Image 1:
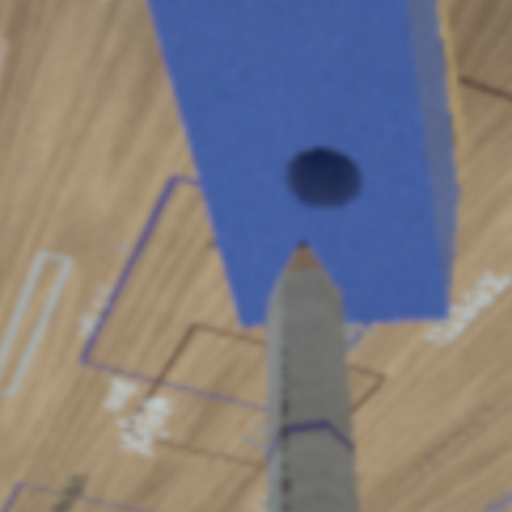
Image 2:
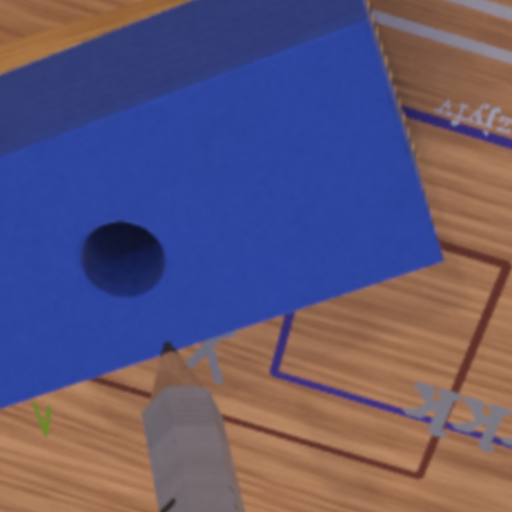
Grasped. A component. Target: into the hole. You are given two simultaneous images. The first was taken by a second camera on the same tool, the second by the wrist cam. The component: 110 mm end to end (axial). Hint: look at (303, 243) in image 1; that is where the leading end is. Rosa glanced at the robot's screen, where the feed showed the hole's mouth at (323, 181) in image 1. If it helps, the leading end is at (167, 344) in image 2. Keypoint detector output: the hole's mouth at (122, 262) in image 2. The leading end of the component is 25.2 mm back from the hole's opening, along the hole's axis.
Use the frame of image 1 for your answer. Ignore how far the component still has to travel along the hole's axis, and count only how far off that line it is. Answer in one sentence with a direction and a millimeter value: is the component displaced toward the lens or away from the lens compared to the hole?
It is displaced 8 mm toward the lens.
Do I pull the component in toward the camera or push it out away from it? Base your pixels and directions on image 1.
Push it out away from the camera, 8 mm.
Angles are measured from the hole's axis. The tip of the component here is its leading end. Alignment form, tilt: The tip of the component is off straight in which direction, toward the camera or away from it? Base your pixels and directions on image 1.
The tip is off straight by 9° away from the camera.
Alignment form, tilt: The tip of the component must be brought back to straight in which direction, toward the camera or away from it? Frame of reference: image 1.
The tip must be brought back 9° toward the camera.
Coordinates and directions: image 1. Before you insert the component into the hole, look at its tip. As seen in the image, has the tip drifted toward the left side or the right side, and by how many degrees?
The left side, 8 degrees
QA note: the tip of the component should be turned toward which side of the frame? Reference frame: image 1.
Right
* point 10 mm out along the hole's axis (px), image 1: (315, 219)
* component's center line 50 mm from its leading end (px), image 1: (311, 478)
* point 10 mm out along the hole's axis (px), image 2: (118, 296)
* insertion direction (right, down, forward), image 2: [-0.04, -0.62, 0.78]
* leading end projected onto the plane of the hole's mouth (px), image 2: (173, 255)
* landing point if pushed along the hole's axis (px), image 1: (325, 143)
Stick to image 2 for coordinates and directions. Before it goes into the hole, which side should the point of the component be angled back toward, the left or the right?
It should be angled back toward the right.
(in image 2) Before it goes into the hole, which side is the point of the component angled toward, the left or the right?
It's angled toward the left.
